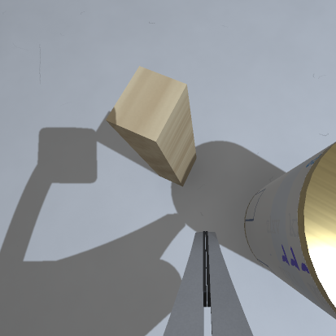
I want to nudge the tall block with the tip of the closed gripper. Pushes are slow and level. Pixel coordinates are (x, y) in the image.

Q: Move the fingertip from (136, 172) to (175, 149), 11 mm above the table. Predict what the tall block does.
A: It slides, and turns clockwise by about 15° (seen from above).
